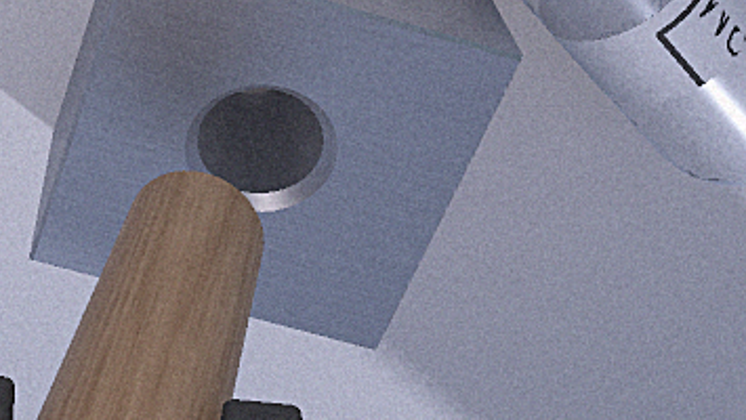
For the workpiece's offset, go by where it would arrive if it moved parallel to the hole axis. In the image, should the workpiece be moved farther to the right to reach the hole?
Yes
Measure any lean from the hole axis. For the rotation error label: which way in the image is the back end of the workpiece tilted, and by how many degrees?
Left, 11°
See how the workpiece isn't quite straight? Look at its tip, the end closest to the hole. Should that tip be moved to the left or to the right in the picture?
Left
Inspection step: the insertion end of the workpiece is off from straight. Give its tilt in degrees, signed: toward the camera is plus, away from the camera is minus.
-8°
